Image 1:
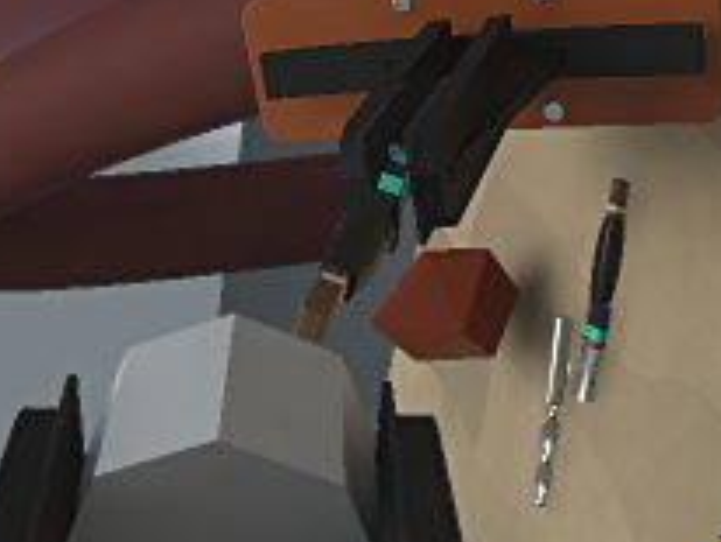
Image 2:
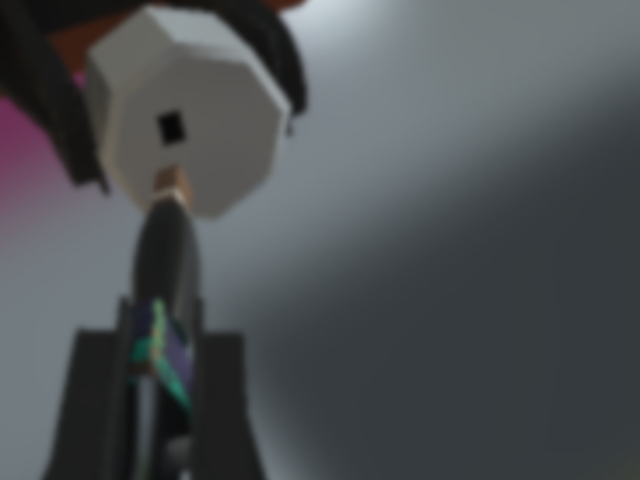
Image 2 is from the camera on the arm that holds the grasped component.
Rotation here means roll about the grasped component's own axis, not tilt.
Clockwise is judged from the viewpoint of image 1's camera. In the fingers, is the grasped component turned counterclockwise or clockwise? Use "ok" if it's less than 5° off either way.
Clockwise
